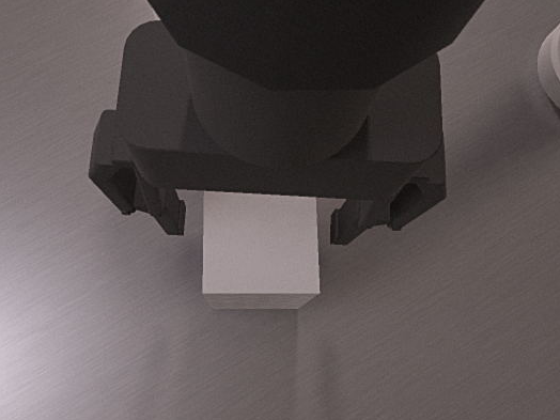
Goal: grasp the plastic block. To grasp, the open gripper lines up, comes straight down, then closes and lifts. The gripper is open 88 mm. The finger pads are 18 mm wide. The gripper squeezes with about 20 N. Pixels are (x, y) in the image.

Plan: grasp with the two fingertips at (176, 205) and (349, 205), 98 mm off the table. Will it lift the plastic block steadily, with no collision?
No
